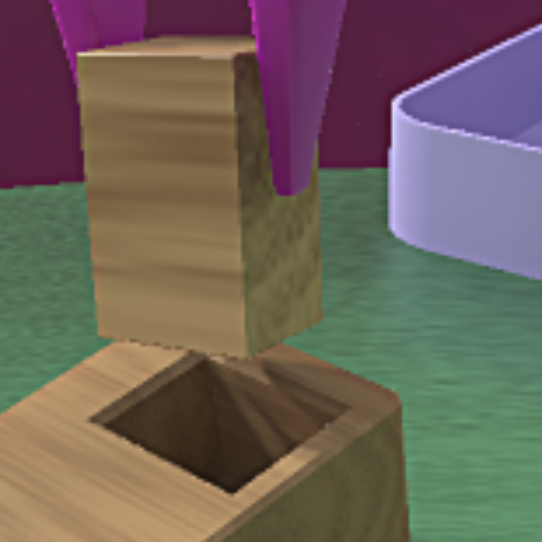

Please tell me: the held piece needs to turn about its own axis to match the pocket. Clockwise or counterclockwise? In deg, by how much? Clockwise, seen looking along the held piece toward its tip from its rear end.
Clockwise, 12 degrees
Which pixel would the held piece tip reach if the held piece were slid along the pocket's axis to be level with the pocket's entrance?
[220, 388]
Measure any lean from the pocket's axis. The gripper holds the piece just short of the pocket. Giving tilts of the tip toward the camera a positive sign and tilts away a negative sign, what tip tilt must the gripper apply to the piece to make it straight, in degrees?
-15°
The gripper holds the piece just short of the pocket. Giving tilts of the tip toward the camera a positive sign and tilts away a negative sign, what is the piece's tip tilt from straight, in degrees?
+15°
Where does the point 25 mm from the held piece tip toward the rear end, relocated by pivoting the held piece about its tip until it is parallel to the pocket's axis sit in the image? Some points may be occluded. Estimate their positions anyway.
[192, 217]
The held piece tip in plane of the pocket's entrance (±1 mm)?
No
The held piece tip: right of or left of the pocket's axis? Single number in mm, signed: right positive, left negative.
1
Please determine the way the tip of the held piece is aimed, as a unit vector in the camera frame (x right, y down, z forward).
[0.03, 0.87, 0.49]
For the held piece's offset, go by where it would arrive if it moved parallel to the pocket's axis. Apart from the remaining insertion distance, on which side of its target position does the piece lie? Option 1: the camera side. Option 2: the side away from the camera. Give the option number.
2
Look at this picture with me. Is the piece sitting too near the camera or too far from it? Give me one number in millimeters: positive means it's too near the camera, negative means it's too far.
-8 mm
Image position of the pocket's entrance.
[217, 413]
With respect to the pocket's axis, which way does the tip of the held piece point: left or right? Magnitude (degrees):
Left, 6 degrees
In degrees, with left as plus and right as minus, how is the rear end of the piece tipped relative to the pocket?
-6°
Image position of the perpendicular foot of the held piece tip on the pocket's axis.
[207, 353]
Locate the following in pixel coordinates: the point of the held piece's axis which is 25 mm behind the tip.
[203, 204]
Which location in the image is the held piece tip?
[210, 329]
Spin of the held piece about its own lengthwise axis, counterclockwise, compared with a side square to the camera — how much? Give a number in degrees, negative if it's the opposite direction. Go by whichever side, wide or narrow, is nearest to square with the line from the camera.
-36
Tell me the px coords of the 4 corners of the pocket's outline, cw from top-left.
[99, 418], [205, 349], [338, 408], [231, 487]
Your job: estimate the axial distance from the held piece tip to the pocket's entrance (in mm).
14 mm
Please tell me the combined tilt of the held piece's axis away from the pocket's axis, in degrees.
16 degrees
